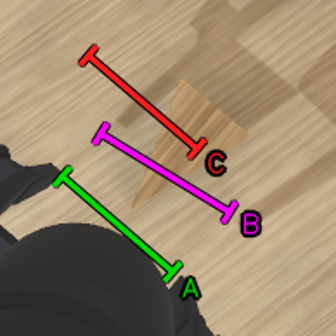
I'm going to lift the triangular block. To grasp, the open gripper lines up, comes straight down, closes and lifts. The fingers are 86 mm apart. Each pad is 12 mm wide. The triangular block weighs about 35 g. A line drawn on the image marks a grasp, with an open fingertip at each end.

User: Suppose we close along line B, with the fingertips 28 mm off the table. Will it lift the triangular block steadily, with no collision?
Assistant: Yes.
